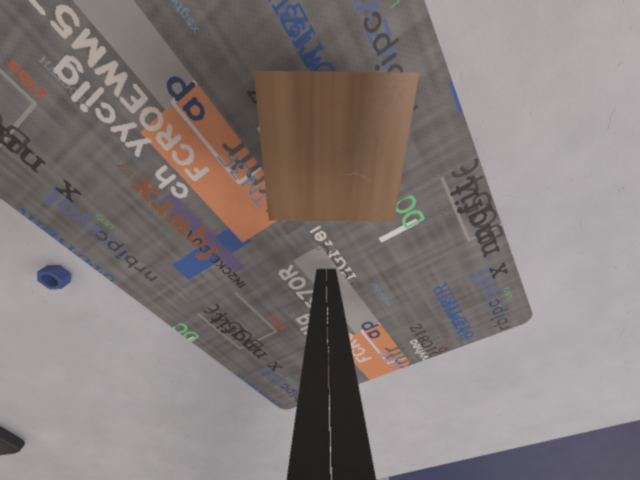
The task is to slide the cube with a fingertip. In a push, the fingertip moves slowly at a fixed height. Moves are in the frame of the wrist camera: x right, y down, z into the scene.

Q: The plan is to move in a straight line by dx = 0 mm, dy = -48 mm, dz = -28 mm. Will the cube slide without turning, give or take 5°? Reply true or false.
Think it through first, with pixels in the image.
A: The push goes from (326, 273) to (328, 172).
In the image, it goes mostly up.
The center of mass is at (331, 143). Projected to the push's height, it's at (330, 138).
The push's line passes through the center of mass.
Pushing up, through the center of mass, slides it with almost no turn.
Answer: true

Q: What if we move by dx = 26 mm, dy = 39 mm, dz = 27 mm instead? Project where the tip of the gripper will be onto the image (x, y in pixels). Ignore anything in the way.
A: (365, 328)

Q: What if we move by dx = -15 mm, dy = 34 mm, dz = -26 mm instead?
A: (294, 358)

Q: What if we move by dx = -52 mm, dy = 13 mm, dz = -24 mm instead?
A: (211, 309)

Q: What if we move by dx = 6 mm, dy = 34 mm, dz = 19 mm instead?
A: (334, 324)
